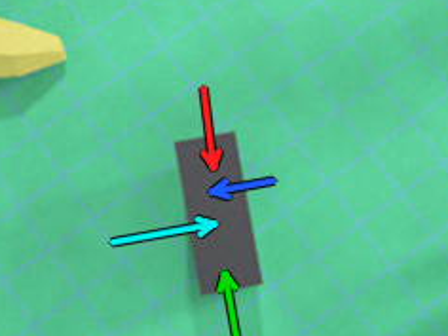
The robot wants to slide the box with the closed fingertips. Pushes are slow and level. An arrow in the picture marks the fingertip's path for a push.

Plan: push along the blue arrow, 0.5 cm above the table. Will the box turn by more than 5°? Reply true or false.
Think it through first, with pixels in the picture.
The push goes from [273, 180] to [212, 191].
In the picture, it goes mostly left.
The center of mass is at [219, 219]. Projected to the push's height, it's at [220, 224].
The push's line passes above the center of mass.
Pushing left, above the center of mass, turns it counterclockwise.
Answer: true
